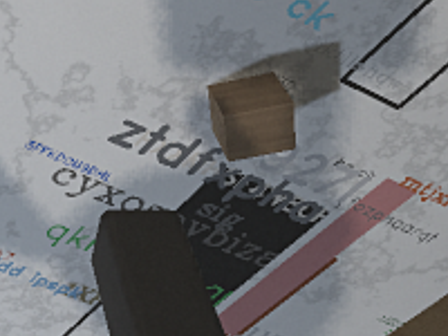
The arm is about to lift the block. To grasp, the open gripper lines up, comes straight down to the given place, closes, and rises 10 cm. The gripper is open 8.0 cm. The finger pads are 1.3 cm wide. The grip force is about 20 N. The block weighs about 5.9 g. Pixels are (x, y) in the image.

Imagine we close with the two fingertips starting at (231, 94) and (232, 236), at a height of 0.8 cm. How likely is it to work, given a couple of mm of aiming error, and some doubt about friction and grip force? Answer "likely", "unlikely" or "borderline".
borderline
